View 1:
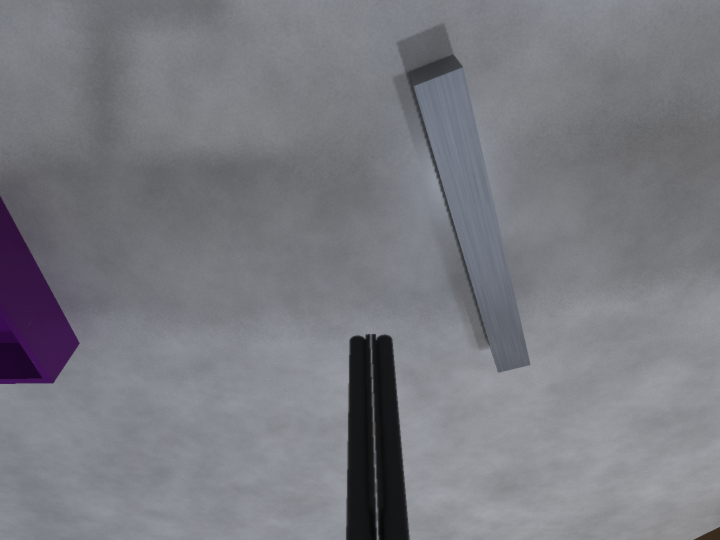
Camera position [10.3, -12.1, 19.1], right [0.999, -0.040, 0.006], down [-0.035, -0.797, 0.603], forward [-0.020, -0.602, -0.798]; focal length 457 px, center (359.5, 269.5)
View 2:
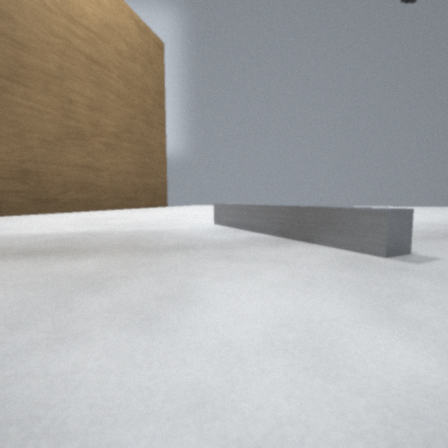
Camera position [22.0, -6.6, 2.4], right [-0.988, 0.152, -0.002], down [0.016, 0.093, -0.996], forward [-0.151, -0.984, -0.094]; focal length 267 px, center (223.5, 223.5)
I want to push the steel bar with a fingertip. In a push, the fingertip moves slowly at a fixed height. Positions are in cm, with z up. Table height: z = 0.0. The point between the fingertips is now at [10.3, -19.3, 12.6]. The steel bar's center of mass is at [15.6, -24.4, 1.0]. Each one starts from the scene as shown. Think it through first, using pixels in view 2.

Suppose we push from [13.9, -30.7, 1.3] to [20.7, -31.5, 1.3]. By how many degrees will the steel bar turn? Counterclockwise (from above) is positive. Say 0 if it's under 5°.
Center of mass: [275, 219]
Path: [270, 210] to [197, 210]
Looking along the push, its line passes 6.4 cm right of the center of mass.
Pushing on the right turns it counterclockwise.
Answer: 19

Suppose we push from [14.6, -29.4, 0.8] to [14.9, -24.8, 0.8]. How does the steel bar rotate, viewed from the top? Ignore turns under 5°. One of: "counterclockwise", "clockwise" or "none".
Center of mass: [275, 219]
Path: [267, 216] to [282, 221]
Looking along the push, its line passes 0.6 cm left of the center of mass.
The fingertip meets that side 67° from head-on, so it slides along it, and the force ends up near the center of mass.
Answer: none

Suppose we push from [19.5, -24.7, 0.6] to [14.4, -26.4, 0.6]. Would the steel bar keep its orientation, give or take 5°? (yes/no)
Center of mass: [275, 219]
Path: [220, 225] to [281, 222]
Looking along the push, its line passes 1.5 cm left of the center of mass.
Pushing on the left turns it clockwise.
Answer: no

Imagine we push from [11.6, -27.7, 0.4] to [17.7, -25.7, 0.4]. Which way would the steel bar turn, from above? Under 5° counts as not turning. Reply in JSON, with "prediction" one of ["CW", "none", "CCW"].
Center of mass: [275, 219]
Path: [307, 222] to [242, 225]
Looking along the push, its line passes 1.9 cm right of the center of mass.
Pushing on the right turns it counterclockwise.
Answer: {"prediction": "CCW"}

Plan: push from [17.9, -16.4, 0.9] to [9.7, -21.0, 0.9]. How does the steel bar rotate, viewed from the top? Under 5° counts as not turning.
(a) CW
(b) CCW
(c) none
Center of mass: [275, 219]
Path: [289, 237] to [389, 223]
Looking along the push, its line passes 5.9 cm right of the center of mass.
Pushing on the right turns it counterclockwise.
Answer: b

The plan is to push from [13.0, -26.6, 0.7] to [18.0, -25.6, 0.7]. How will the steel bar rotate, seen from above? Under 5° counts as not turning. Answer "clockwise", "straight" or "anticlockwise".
Center of mass: [275, 219]
Path: [297, 220] to [239, 222]
Looking along the push, its line passes 1.7 cm right of the center of mass.
Pushing on the right turns it counterclockwise.
Answer: anticlockwise
